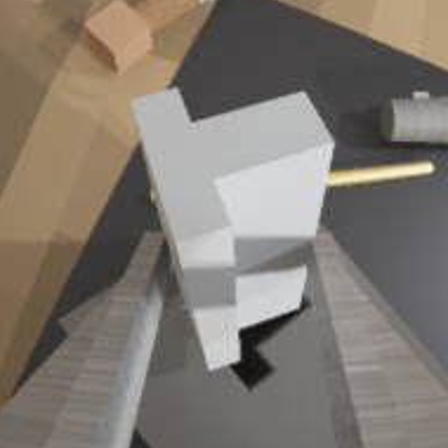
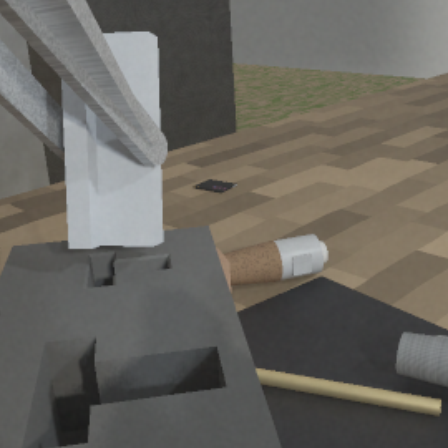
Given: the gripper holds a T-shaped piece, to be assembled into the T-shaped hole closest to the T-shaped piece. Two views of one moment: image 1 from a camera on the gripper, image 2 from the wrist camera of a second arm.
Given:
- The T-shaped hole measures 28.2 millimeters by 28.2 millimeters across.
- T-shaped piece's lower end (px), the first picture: (242, 306)
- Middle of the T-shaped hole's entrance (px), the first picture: (256, 319)
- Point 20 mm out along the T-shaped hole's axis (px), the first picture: (265, 312)
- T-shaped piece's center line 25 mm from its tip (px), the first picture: (240, 268)
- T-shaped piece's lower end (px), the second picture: (121, 243)
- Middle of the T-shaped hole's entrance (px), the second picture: (128, 265)
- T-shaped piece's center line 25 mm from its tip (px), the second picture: (119, 174)
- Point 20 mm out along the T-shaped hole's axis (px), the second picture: (122, 213)
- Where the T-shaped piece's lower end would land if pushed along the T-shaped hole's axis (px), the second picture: (123, 260)
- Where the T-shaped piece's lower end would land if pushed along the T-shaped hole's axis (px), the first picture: (239, 308)
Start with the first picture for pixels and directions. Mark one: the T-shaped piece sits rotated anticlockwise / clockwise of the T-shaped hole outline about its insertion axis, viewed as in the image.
clockwise
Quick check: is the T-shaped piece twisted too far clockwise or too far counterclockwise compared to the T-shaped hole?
clockwise
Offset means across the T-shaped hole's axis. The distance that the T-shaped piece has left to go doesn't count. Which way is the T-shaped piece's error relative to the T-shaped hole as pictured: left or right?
Left
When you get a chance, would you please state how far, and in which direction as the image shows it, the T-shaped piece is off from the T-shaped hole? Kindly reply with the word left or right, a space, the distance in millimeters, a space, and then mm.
left 4.6 mm
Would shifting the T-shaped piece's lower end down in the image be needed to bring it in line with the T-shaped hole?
Yes
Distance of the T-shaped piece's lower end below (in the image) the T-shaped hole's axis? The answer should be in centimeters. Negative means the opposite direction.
-0.29
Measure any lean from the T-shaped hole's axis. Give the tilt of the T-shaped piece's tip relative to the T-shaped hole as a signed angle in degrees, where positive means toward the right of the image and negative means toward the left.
+6°
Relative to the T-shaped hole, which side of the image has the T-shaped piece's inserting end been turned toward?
Right
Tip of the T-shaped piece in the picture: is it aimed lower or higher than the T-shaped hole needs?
lower
